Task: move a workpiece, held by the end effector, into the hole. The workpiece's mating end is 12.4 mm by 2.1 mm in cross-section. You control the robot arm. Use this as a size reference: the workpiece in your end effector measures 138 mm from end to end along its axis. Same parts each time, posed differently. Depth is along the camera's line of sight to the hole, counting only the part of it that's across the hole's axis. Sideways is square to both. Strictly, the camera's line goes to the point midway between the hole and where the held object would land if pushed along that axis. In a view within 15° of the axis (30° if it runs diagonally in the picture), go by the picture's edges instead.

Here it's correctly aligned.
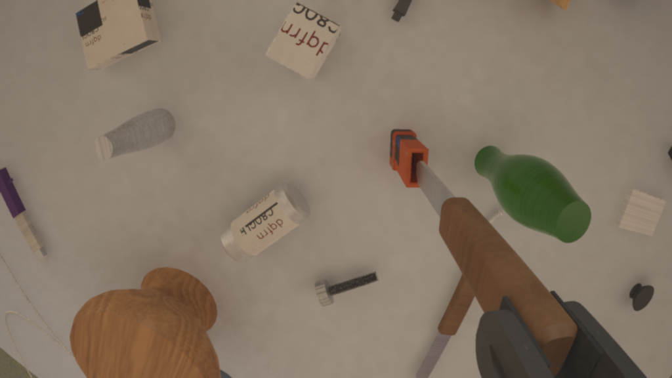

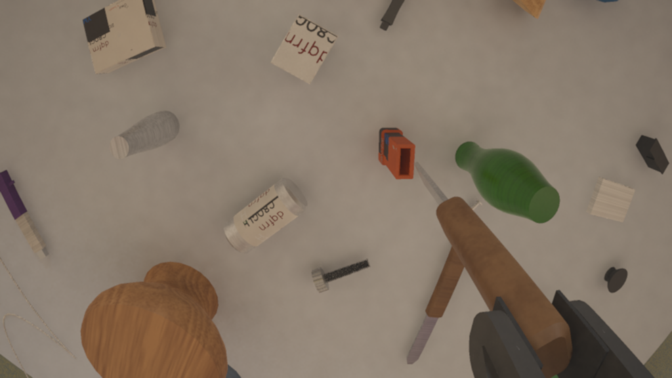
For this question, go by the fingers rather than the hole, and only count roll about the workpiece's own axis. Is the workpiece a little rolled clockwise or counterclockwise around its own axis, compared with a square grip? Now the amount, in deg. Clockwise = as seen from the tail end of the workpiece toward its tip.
29° counterclockwise
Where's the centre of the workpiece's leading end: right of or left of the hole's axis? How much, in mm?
0.2 mm left
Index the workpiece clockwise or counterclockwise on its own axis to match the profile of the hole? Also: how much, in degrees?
29° clockwise
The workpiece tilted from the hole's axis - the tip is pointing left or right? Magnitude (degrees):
4° right
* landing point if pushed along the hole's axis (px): (405, 156)

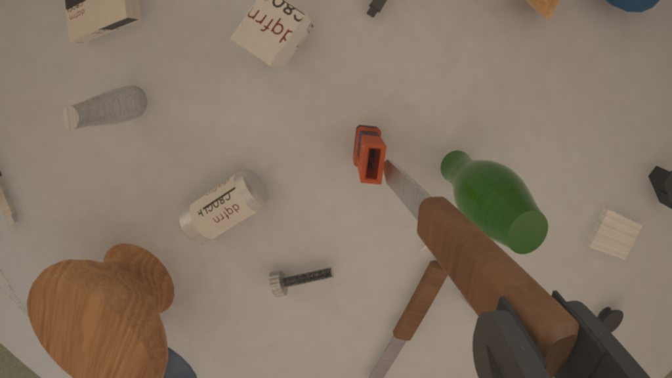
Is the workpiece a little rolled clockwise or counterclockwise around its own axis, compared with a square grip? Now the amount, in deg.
0°
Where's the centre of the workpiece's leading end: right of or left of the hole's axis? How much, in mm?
4.9 mm right
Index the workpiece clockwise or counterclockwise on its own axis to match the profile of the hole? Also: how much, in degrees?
6° clockwise
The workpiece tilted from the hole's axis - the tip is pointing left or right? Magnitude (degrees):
7° left
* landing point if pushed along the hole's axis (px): (384, 166)

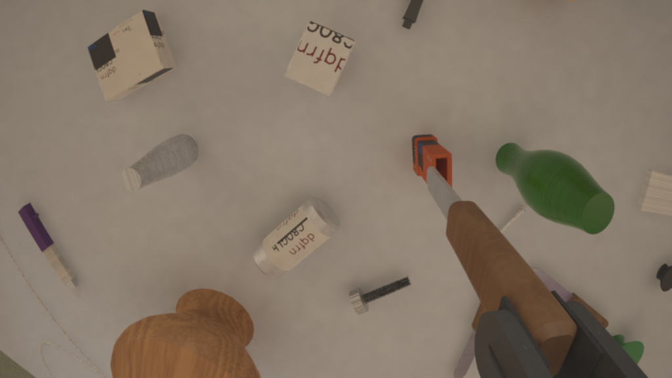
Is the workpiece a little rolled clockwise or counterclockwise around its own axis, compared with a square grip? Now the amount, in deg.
0°
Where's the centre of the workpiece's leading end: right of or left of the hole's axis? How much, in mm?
8.3 mm left
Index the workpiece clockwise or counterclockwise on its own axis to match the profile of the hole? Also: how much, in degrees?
6° counterclockwise
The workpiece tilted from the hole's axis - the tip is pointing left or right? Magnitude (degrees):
1° right
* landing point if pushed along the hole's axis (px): (427, 173)

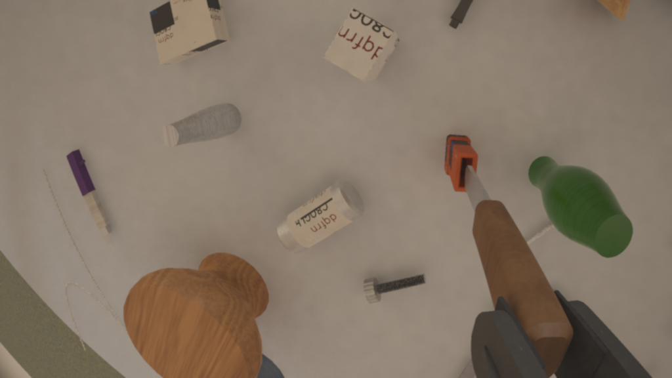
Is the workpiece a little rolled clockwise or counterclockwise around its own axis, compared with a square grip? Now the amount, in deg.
0°
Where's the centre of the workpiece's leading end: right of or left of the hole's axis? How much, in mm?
0.0 mm
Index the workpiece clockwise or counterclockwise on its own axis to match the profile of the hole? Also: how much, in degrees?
0°
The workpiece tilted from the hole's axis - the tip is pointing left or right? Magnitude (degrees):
0°
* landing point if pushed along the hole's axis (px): (466, 173)

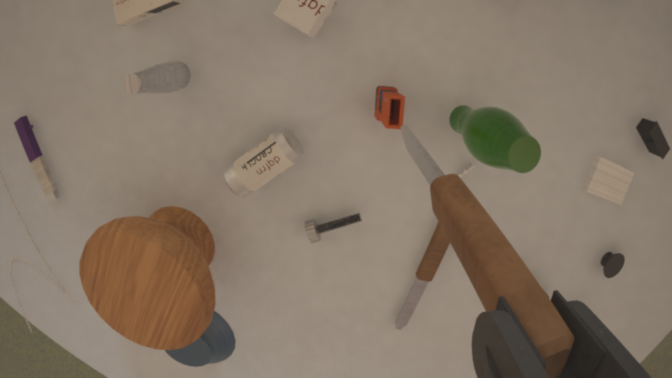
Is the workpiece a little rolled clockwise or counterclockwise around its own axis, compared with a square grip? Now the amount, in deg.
14° counterclockwise
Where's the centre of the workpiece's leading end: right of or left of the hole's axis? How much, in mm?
3.7 mm left
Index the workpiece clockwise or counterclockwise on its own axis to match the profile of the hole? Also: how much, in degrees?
17° clockwise
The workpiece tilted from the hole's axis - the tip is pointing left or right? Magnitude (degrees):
4° left
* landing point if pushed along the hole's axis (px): (389, 116)

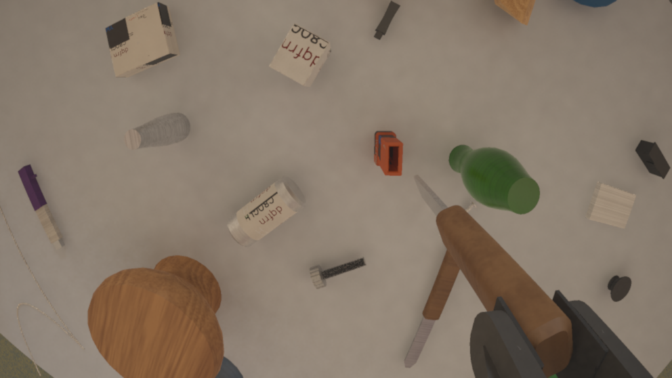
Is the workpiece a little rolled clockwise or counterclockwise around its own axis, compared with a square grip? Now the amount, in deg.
24° counterclockwise
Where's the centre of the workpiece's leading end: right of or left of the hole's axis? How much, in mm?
6.2 mm right
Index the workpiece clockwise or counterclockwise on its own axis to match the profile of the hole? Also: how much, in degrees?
24° clockwise
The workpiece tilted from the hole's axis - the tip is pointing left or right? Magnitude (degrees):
0°
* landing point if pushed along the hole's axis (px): (403, 166)

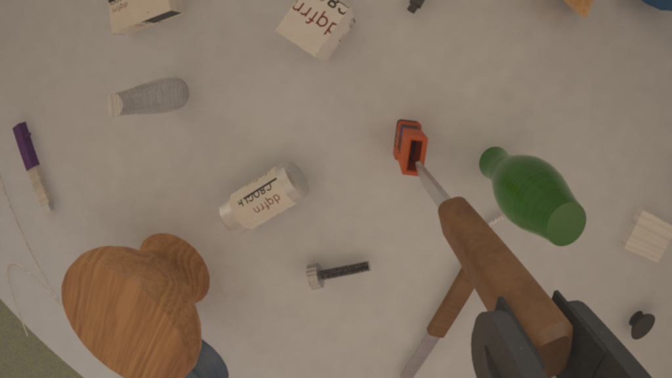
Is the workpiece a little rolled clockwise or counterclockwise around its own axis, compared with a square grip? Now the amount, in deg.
19° counterclockwise
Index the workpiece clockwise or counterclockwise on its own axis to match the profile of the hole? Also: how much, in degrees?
24° clockwise
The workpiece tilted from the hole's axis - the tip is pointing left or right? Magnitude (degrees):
4° left
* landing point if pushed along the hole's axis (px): (417, 167)
